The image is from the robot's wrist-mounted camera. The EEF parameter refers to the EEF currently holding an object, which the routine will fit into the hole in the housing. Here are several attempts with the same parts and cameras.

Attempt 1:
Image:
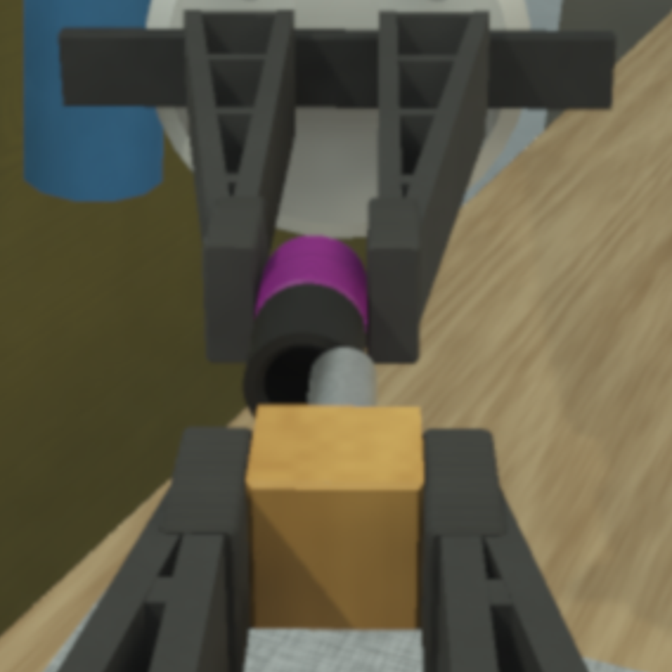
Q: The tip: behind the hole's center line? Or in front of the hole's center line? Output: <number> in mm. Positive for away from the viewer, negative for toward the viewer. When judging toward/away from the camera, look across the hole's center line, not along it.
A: -2.0
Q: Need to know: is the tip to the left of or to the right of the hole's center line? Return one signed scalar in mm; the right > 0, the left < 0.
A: 4.1
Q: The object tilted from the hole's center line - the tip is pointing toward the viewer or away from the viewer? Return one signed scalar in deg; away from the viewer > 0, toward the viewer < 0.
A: 0
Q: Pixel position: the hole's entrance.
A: (303, 388)
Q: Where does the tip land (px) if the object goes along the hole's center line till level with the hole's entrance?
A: (344, 373)
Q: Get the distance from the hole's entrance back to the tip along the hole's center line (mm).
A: 0.6

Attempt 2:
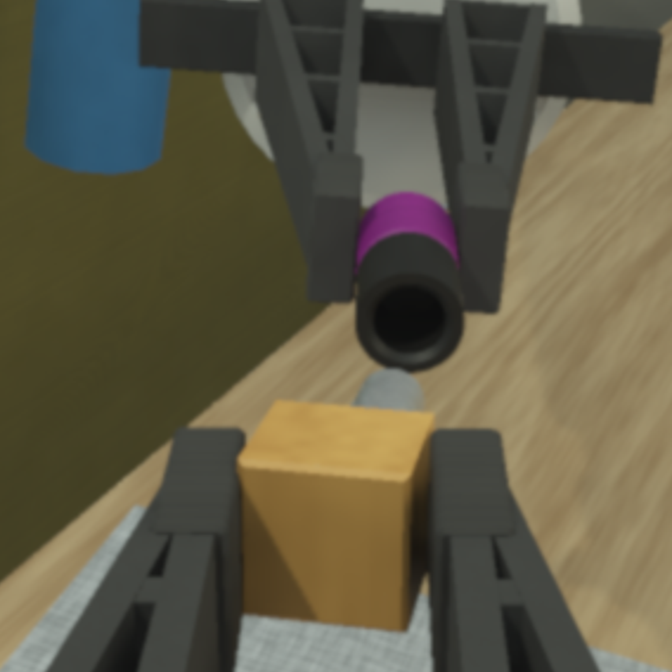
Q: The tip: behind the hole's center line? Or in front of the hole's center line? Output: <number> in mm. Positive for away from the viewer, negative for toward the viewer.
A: -0.3
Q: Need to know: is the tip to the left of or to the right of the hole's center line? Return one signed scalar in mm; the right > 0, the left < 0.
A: -2.1
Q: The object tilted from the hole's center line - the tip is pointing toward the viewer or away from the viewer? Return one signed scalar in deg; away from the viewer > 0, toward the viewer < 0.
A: 6
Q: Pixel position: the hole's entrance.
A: (409, 323)
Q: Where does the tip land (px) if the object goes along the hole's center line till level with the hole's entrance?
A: (391, 321)
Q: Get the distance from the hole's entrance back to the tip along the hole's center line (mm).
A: 19.2

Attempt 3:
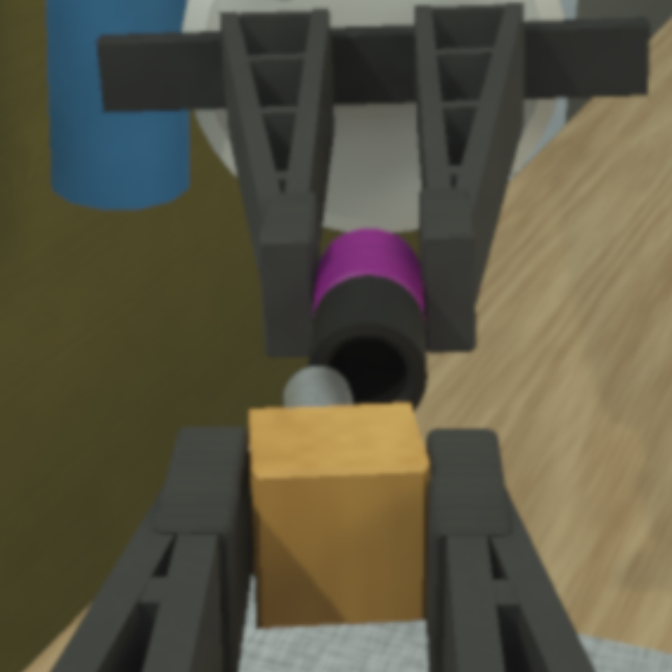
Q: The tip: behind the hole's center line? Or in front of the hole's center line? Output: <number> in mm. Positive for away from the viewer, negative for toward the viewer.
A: 0.9
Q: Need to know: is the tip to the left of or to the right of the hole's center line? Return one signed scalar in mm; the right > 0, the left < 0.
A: -5.2
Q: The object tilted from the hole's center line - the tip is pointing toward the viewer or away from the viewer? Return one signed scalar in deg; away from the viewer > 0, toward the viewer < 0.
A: 6
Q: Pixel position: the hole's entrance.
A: (367, 378)
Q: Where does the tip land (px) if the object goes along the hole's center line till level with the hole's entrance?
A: (318, 383)
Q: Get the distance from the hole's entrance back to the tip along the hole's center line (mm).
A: 3.0

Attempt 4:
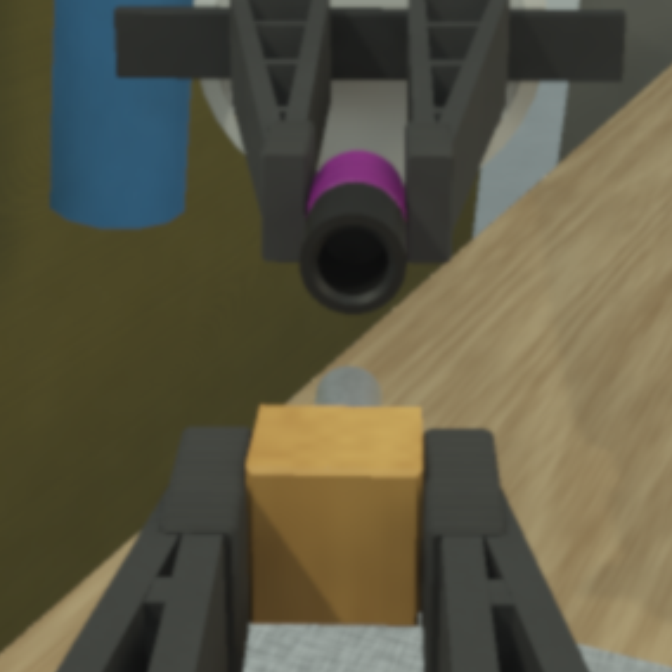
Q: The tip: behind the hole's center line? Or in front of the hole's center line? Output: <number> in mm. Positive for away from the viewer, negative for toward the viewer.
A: 5.2
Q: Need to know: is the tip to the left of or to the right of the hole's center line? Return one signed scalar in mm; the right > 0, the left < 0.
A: 0.6
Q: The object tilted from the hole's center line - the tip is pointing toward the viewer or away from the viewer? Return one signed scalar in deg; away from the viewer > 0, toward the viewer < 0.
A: 3
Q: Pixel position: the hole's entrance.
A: (352, 264)
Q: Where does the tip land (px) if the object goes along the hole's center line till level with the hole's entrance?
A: (355, 305)
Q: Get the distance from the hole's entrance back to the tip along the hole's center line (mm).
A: 25.7

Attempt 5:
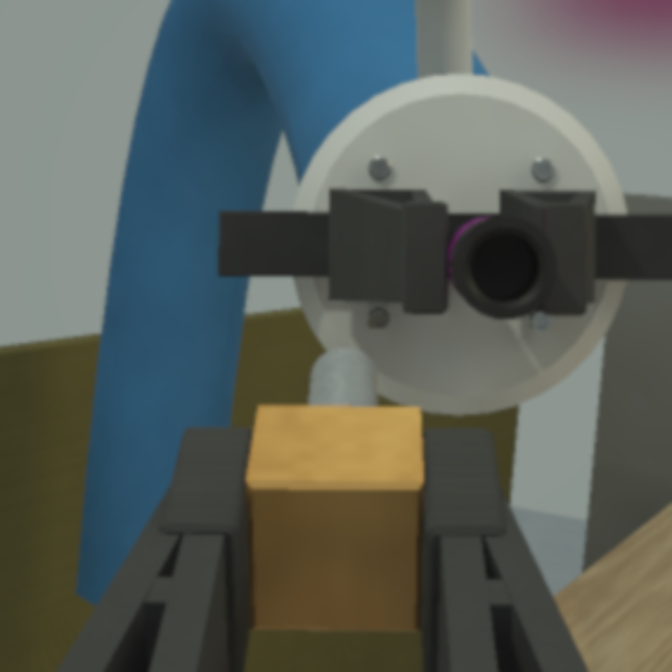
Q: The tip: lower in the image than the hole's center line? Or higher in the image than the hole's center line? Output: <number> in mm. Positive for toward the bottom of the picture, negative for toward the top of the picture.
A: 10.3
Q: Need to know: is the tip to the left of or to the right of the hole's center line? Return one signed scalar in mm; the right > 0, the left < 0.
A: -19.0
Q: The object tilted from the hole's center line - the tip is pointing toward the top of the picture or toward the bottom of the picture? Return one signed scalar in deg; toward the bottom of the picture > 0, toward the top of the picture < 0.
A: -21
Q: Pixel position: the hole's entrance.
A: (505, 268)
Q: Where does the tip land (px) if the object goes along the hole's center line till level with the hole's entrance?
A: (352, 351)
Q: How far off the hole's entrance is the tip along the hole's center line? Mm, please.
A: Can't tell exactly from nearly end-on: probably 24 to 44 mm. A side view would help.

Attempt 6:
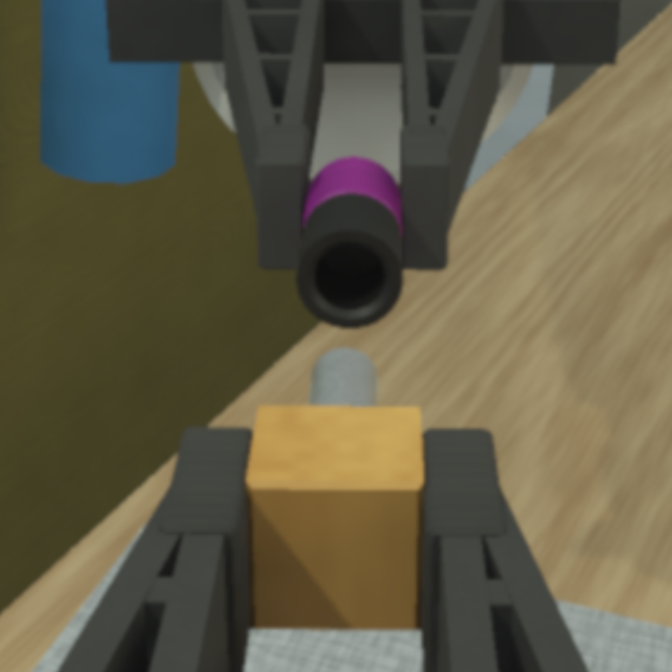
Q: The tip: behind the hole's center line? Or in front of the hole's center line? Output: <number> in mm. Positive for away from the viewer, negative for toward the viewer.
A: 0.0
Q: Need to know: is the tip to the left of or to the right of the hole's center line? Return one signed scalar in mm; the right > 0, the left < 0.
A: 0.0
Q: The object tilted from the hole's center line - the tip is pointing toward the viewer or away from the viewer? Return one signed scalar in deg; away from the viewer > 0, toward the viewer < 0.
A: 0
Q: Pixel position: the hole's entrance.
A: (349, 280)
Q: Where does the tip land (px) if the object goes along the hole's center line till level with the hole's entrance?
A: (349, 280)
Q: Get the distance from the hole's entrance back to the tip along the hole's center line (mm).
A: 25.6

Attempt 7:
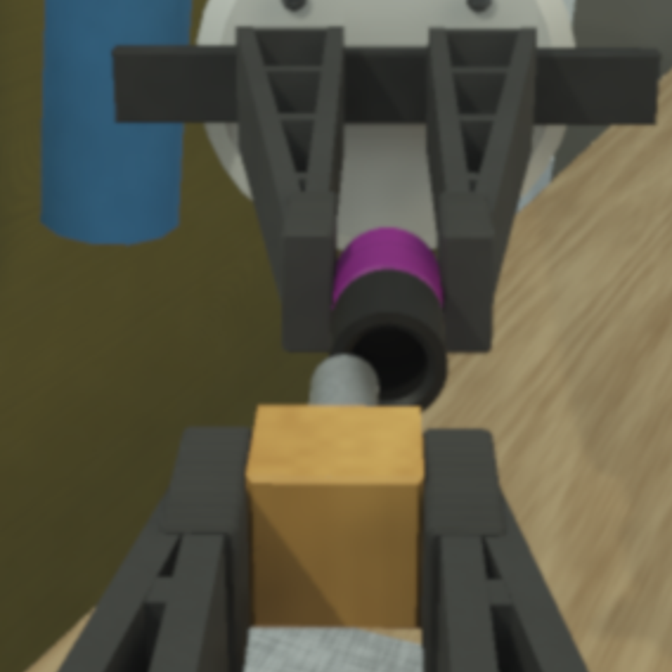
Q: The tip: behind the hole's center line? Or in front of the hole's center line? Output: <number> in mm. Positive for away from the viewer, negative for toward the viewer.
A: 0.3
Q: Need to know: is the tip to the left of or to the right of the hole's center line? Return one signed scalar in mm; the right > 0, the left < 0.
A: -4.5
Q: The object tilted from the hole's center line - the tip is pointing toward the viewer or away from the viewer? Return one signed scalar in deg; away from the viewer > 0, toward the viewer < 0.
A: 0
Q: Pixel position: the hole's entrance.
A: (388, 367)
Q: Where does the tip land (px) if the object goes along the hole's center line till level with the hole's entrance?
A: (345, 369)
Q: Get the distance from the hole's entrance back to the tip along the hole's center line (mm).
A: 3.9

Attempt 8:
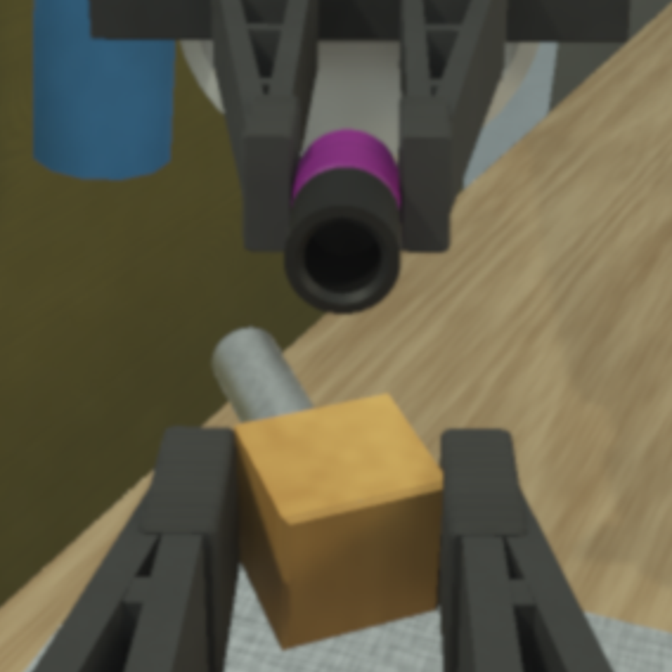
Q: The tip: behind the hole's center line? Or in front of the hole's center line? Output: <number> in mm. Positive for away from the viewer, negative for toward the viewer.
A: 6.4
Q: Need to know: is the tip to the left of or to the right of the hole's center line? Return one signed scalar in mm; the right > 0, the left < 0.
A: -9.0
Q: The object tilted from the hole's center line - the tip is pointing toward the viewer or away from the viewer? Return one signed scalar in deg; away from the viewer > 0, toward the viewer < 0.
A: -6
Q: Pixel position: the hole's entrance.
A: (342, 260)
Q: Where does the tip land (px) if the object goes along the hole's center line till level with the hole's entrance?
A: (253, 303)
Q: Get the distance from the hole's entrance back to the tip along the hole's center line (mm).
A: 13.1
